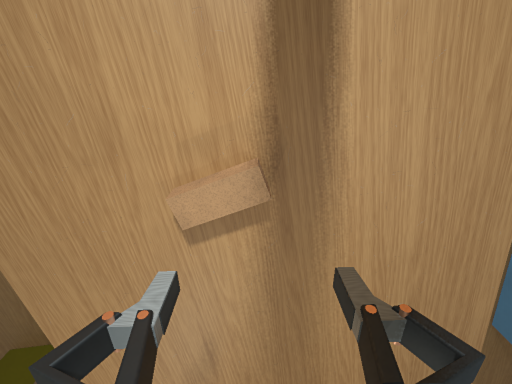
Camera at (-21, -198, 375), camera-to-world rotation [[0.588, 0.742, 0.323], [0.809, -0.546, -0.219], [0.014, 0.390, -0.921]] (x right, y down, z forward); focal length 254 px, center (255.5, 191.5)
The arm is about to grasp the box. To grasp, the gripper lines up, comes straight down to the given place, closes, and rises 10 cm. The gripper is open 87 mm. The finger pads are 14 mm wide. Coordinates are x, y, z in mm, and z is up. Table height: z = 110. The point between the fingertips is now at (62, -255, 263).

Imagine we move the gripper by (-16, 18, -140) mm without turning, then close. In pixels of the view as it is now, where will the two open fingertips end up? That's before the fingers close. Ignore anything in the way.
(217, 166) and (301, 164)

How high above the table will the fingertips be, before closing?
12 mm

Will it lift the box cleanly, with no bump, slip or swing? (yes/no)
no
